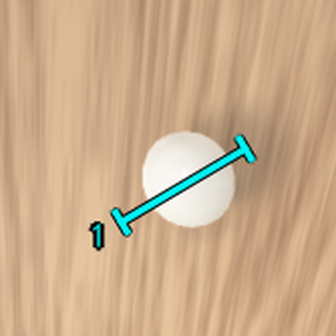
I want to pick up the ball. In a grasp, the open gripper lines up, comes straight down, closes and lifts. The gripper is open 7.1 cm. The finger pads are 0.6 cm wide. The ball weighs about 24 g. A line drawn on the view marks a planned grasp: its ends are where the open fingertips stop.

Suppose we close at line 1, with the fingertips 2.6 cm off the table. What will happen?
It's held firmly, and lifts cleanly.
